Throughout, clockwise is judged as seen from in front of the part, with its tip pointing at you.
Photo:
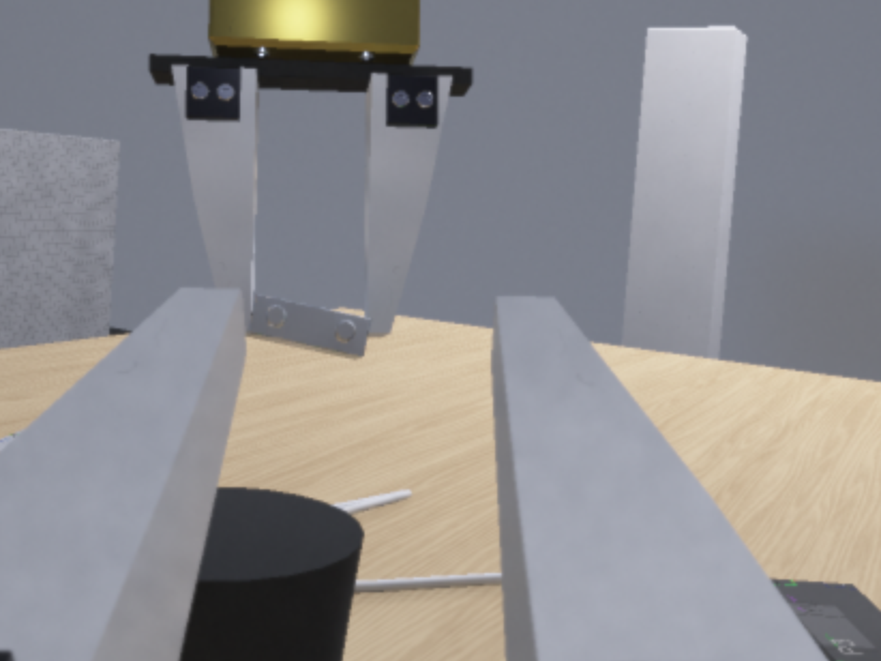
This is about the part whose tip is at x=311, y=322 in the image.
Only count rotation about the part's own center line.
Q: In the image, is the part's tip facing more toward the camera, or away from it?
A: Toward

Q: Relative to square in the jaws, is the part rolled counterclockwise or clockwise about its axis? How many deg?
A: Clockwise, 11.6 degrees
